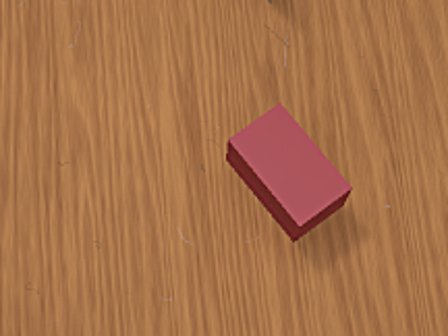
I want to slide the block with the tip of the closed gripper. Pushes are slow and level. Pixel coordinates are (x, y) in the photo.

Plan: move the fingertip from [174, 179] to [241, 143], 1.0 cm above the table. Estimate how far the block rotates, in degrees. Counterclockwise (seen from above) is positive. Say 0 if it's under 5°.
-20
